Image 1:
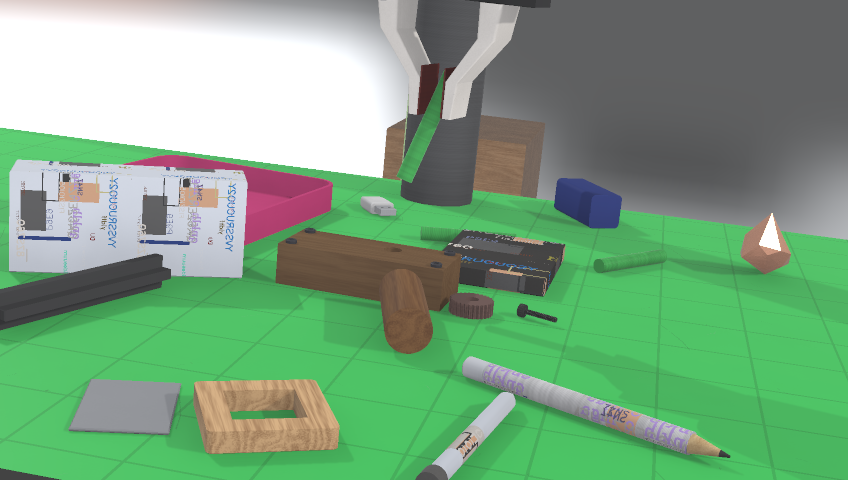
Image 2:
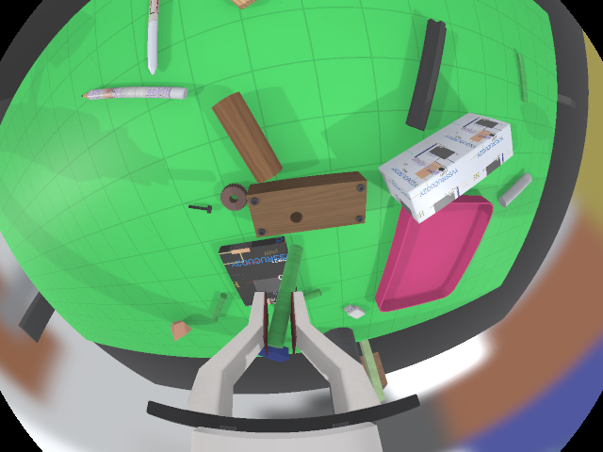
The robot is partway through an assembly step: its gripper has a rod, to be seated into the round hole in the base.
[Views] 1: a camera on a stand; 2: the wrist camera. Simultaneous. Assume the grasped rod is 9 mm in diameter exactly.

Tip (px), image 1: (403, 179)
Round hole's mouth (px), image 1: (393, 249)
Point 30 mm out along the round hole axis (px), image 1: (397, 196)
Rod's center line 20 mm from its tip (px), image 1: (419, 145)
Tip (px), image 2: (296, 248)
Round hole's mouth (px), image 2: (296, 217)
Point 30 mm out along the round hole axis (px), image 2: (299, 239)
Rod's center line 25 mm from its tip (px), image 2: (288, 283)
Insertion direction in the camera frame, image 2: [-0.09, -0.54, 0.84]
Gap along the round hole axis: 39.9 mm
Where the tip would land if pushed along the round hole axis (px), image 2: (293, 217)
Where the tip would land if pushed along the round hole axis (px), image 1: (397, 250)
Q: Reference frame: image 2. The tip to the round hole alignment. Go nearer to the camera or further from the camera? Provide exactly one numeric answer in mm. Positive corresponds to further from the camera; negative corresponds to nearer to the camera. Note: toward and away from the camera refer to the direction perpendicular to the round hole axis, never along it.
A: +0.6
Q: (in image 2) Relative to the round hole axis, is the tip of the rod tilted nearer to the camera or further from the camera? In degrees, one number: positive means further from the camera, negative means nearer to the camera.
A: -14
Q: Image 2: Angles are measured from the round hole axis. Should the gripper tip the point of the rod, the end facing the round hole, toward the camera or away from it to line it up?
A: Away from it
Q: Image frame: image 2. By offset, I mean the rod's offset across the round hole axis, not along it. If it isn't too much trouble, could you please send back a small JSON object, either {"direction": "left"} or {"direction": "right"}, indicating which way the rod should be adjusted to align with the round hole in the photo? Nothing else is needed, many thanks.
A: {"direction": "right"}
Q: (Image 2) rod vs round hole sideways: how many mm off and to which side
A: 2.7 mm, left
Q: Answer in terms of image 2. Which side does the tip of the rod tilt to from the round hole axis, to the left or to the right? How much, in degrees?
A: 16° right
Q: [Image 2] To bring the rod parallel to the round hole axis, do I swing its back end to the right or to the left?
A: Right
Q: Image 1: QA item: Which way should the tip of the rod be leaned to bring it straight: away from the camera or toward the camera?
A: The tip should be leaned 9° away from the camera.
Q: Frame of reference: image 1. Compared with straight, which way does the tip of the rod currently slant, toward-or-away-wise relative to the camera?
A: Toward the camera
